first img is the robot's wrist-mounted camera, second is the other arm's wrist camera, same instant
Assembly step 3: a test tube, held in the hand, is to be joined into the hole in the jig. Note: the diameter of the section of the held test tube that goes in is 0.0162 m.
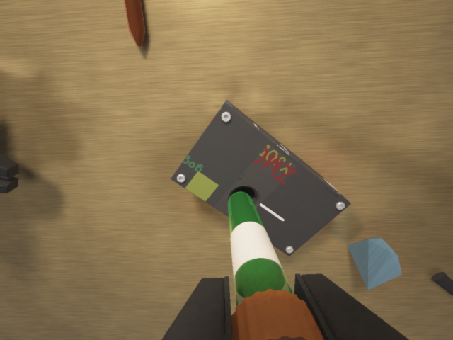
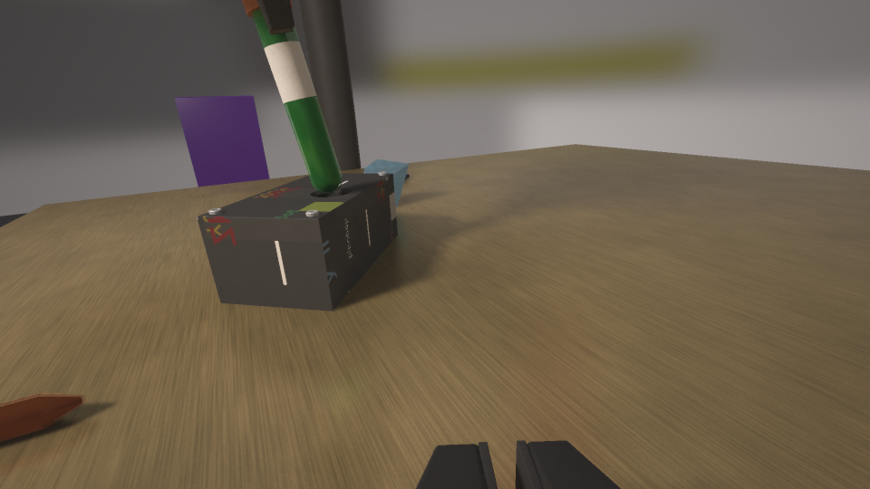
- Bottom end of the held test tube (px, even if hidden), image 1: (239, 200)
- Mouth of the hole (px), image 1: (244, 200)
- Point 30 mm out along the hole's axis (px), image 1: (247, 229)
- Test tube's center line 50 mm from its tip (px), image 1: (249, 241)
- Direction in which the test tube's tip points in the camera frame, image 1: [-0.03, -0.21, 0.98]
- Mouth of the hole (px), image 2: (331, 192)
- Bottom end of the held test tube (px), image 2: (331, 193)
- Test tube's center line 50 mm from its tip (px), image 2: (298, 95)
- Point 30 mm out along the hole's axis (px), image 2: (323, 135)
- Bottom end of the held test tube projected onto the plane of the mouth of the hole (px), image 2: (331, 193)
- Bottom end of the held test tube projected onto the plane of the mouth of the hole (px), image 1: (239, 199)

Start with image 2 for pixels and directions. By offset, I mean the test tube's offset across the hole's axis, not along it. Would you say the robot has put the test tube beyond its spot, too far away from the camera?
No

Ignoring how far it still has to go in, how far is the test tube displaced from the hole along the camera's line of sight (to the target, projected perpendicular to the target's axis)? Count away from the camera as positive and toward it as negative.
-3.3 mm

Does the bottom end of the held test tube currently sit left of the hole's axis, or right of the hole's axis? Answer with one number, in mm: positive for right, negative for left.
0.2

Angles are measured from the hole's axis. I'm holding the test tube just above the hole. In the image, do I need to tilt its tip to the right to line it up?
No

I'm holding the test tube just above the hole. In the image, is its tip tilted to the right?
Yes

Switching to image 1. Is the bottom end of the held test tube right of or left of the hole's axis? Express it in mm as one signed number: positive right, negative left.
-3.2

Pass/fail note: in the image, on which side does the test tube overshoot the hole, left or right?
Left
